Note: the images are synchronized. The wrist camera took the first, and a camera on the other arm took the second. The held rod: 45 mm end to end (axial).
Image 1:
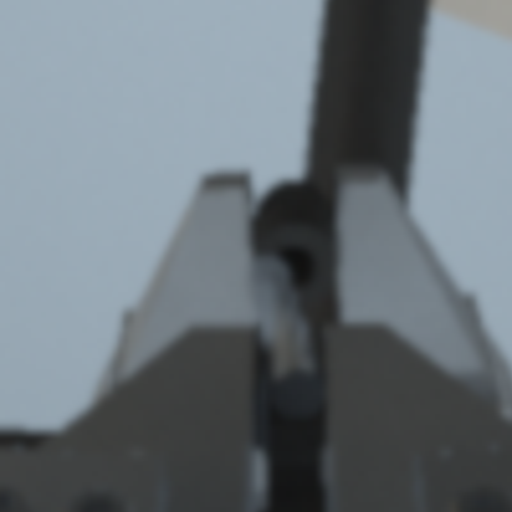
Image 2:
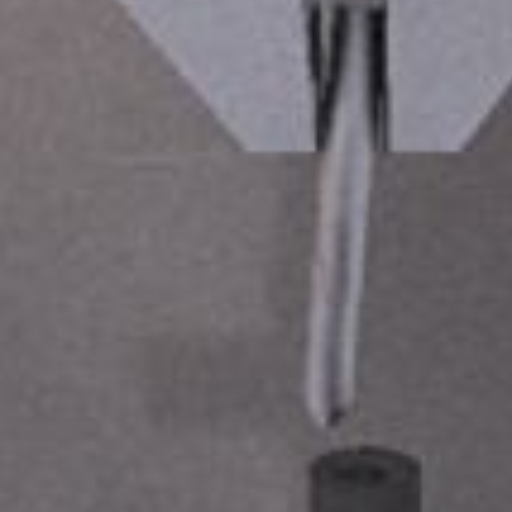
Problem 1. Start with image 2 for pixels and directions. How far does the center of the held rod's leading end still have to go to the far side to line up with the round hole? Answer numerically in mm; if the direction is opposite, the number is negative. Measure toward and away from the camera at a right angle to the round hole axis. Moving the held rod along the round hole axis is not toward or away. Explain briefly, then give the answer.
Image 2: leading end at (326, 423), round hole at (364, 469)
Image 1: leading end at (264, 268), round hole at (295, 266)
Let g be the gap along the axis, d the offset away from image 2's camera, and s the offset to the right in image 2
s ≈ -4.0 mm
In image 2 it looks 5.1 mm out along the axis: 0.9 g + 0.44 d + 0.01 s = 5.1
In image 1 it looks 0.2 mm out along the axis: 0.3 g - 0.95 d - 0.04 s = 0.2
Solving: g = 5.0 mm, d = 1.5 mm
So: -1.5
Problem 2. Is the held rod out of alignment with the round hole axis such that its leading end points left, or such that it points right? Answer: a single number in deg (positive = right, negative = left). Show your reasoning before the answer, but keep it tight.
Leading end at (326, 423)
30 mm back along its center line: (348, 152)
If it were straight, that would be at (321, 152)
The difference has a component of 27.1 px right
At about 9.9 px/mm, that's 27.1 / 9.9 = 2.7 mm
Its rear end leans asin(2.7 / 30) = 5° that way, so its leading end points left
So: -5
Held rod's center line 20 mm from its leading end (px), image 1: (277, 316)
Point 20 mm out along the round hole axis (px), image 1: (296, 313)
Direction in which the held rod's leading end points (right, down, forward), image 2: [-0.08, 0.99, 0.12]
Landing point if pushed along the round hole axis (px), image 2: (326, 464)
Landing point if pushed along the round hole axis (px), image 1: (264, 258)
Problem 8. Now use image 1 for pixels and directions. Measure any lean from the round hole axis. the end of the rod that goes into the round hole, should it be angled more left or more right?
right
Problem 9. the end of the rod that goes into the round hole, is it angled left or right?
left
